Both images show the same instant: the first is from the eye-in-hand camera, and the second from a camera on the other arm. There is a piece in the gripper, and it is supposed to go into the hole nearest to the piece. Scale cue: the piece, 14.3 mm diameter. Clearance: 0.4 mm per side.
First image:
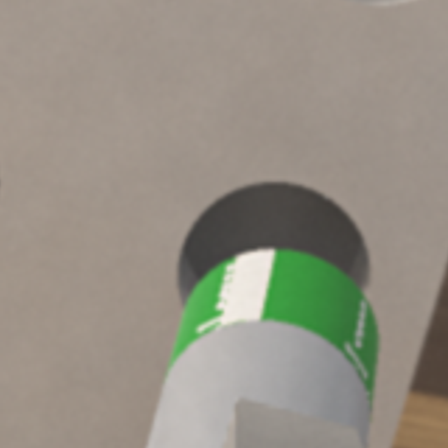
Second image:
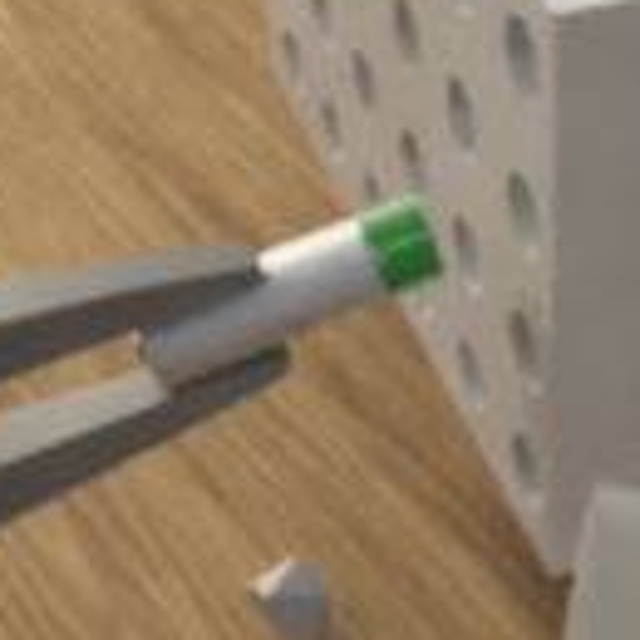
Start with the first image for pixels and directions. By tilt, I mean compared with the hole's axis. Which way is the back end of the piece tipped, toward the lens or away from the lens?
Away from the lens

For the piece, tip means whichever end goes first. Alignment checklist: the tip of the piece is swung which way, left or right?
right
